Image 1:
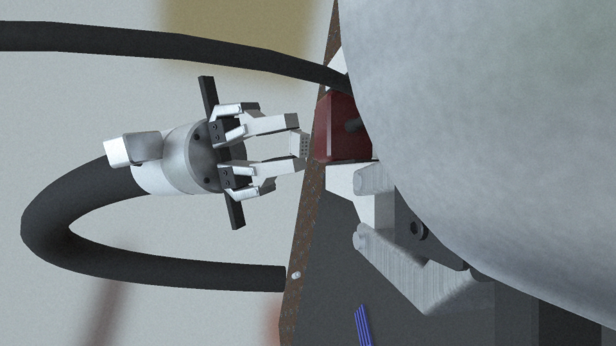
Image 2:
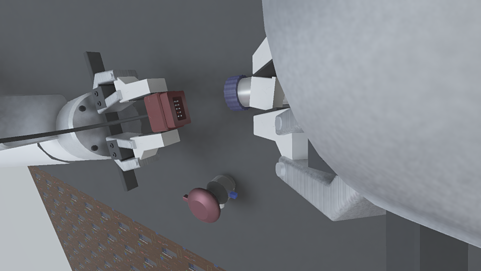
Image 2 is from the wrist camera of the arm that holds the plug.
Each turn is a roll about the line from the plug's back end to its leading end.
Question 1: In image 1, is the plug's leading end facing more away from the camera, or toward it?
toward

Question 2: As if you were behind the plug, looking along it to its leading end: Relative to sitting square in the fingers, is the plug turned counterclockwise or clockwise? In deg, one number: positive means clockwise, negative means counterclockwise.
-8
